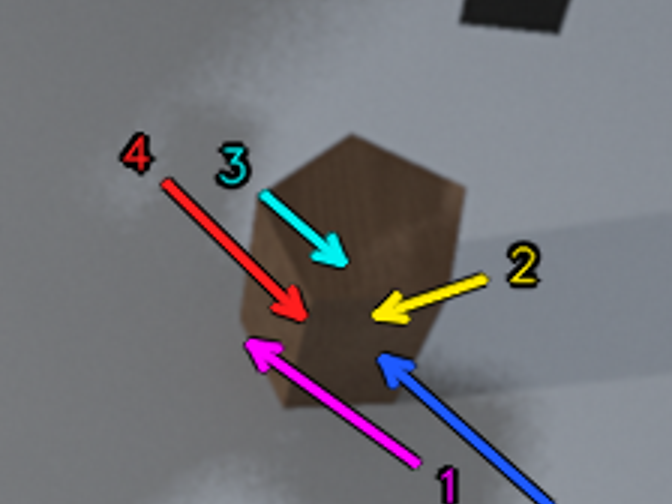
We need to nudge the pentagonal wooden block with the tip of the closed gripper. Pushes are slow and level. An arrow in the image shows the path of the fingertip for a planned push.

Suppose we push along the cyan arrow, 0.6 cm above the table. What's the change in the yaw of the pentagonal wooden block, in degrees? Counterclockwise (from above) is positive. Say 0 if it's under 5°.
-21
